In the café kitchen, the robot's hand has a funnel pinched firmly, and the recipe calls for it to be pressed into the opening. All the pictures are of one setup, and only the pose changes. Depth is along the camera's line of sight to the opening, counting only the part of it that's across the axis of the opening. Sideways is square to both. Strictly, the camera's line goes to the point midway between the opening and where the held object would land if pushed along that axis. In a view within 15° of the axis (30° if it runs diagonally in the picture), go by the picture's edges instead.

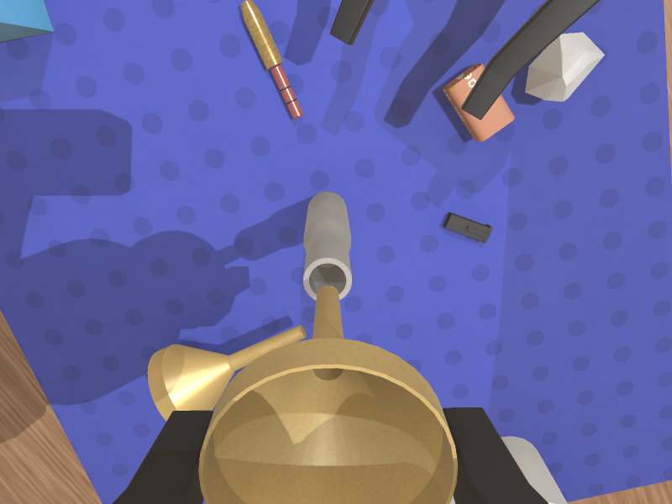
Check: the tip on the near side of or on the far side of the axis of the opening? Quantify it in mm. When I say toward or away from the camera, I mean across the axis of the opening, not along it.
0.0 mm

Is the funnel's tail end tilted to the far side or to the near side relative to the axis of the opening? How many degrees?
0°

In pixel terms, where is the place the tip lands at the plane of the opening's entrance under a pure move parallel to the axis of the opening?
(327, 280)

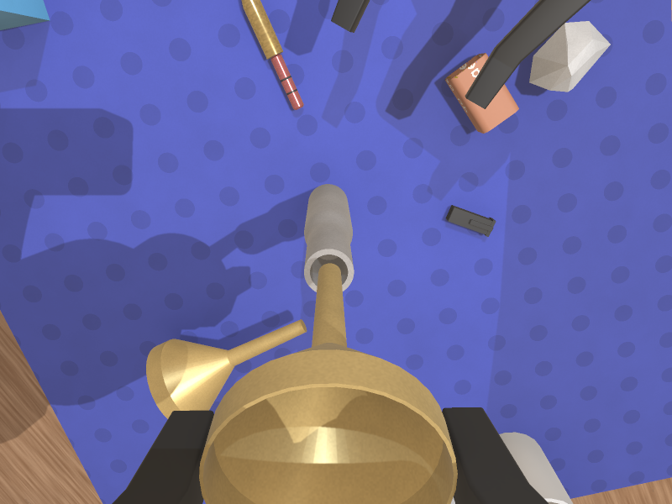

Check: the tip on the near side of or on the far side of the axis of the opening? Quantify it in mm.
4.4 mm to the near side

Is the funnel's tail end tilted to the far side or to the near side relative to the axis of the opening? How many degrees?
7° to the far side

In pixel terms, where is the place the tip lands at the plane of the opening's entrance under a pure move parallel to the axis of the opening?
(329, 261)

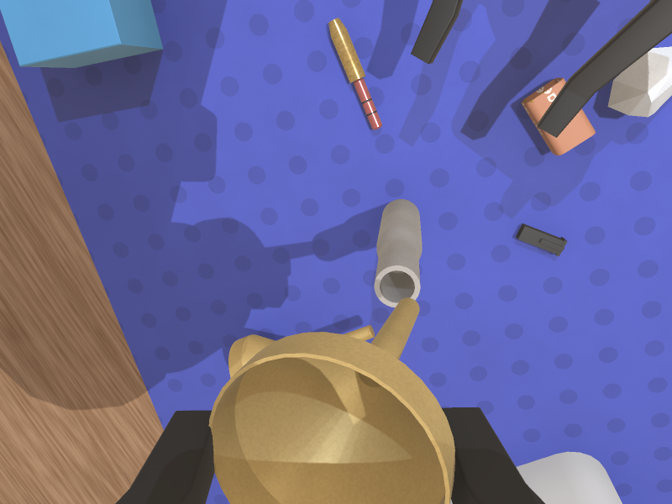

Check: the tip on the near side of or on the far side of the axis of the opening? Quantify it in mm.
4.4 mm to the near side

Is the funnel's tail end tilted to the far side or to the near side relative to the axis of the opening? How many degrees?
3° to the near side

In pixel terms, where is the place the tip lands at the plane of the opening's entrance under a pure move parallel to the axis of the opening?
(408, 277)

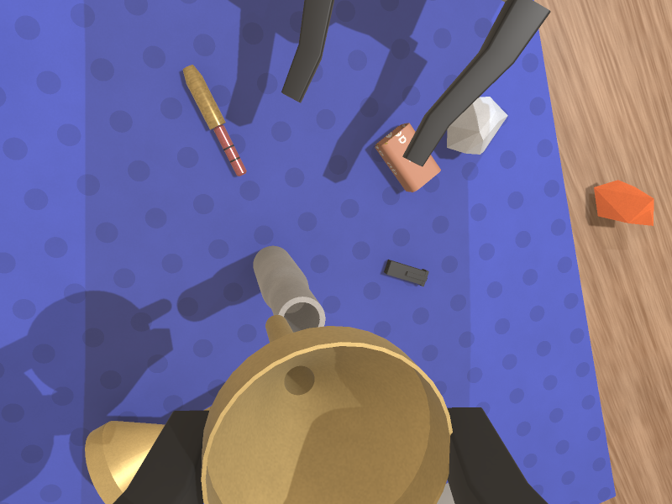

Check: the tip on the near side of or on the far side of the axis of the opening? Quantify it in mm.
6.6 mm to the near side

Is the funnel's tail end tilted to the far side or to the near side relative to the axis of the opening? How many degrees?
1° to the far side

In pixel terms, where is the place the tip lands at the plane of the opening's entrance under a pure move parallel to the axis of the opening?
(273, 315)
